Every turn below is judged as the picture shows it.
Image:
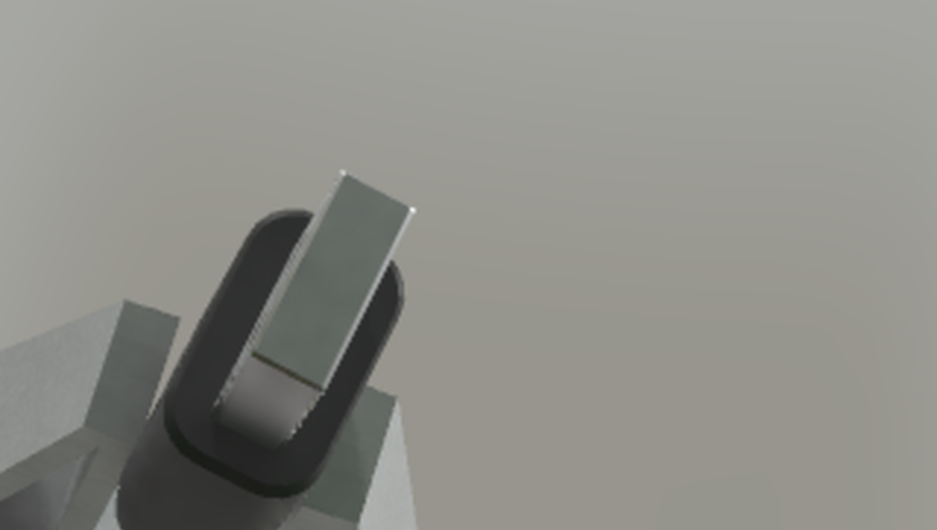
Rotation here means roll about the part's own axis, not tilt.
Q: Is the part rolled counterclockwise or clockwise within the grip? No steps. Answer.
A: Clockwise
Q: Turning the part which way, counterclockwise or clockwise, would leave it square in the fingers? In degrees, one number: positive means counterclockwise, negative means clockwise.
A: 8.5
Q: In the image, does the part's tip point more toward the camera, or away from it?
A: Toward
